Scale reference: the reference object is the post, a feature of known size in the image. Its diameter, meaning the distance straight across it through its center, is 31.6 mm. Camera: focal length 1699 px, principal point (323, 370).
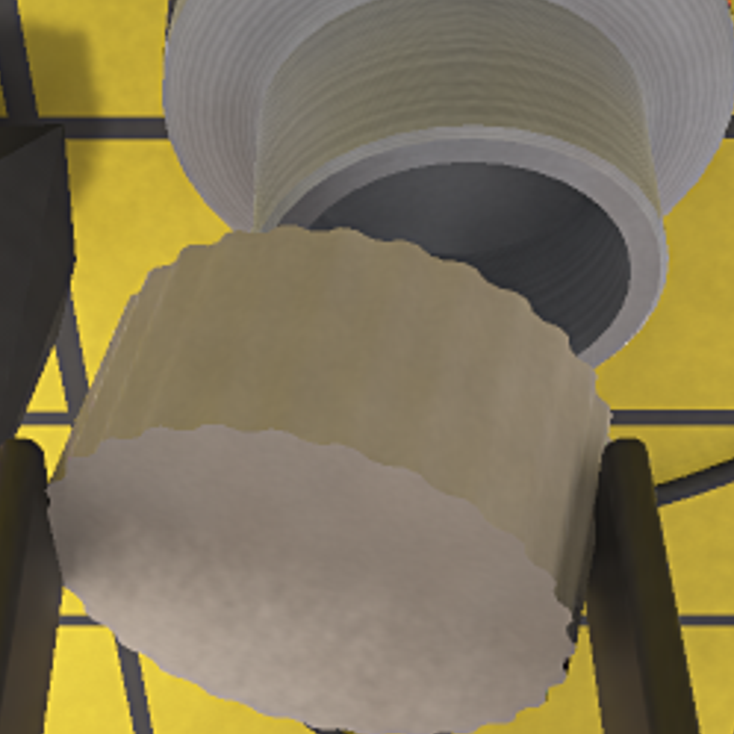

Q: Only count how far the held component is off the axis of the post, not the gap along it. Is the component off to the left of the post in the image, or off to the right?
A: It's off to the left.
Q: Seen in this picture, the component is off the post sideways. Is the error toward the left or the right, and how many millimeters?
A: Toward the left, 7.7 mm
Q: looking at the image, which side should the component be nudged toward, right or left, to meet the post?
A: right
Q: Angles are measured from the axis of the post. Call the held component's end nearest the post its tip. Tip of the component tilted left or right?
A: Right
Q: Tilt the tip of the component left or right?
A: Left
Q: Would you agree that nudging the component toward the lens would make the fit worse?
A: No
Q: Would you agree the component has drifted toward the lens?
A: No
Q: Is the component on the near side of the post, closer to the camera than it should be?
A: No
